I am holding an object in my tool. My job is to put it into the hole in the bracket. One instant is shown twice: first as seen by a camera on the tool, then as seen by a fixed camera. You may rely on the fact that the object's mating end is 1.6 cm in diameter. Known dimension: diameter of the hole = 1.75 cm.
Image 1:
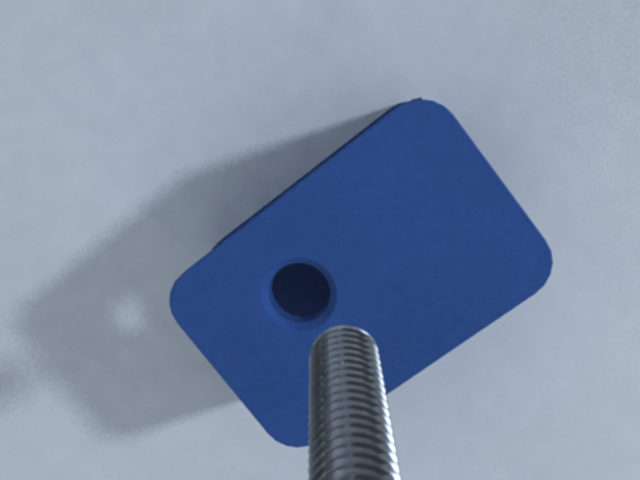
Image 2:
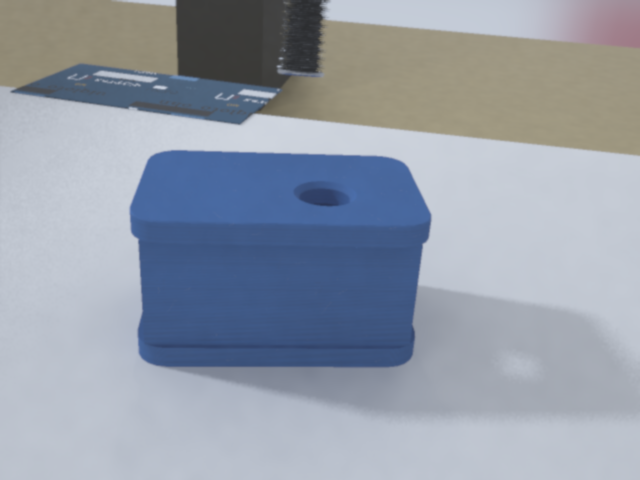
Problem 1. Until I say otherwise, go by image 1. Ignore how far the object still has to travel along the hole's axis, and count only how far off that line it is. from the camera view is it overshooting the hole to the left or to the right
to the right
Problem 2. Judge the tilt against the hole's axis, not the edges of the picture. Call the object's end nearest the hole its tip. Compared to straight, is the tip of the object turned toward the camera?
Yes
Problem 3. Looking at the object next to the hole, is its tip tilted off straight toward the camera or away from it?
Its tip is tilted off toward the camera.
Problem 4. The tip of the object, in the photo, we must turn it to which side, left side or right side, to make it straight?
right
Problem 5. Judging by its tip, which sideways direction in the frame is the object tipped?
Left
